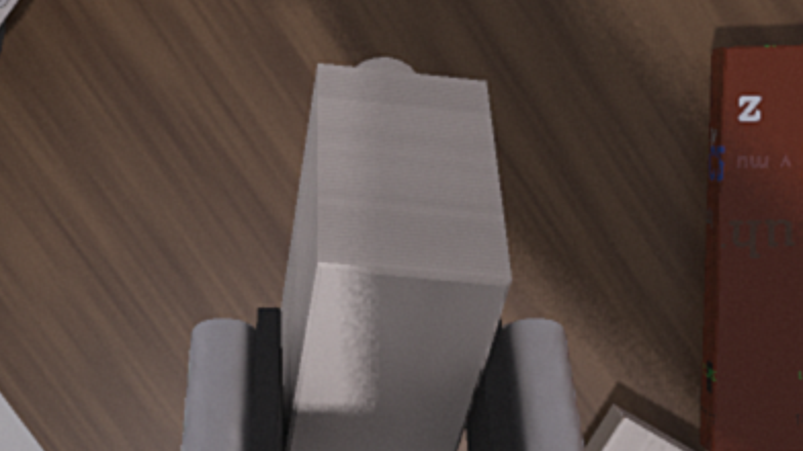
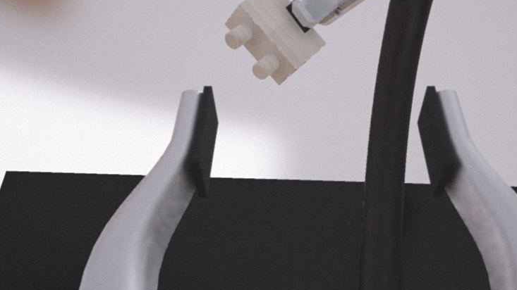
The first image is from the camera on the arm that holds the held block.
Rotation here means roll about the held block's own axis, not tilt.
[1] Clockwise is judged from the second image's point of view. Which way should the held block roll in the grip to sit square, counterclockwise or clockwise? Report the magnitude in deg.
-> clockwise, 7°

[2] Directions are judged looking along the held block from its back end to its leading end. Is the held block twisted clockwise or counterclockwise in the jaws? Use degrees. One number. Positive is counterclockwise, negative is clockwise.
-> -7

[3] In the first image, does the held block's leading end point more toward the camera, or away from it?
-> away

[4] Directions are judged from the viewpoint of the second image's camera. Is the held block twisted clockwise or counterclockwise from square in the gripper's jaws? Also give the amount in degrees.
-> counterclockwise, 7°

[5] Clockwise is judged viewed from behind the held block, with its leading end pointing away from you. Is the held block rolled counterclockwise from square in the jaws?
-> no
